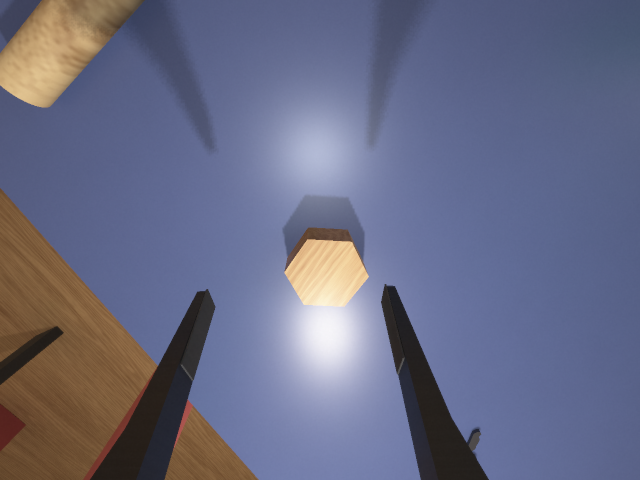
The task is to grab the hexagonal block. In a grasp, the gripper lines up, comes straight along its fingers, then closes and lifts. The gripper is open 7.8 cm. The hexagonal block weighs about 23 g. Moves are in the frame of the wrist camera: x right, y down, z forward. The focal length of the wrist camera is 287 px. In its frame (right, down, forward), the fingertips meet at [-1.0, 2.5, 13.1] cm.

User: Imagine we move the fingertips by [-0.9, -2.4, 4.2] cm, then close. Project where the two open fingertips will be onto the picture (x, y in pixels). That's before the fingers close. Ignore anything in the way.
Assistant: [222, 243] and [352, 240]

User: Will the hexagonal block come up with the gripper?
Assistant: No.
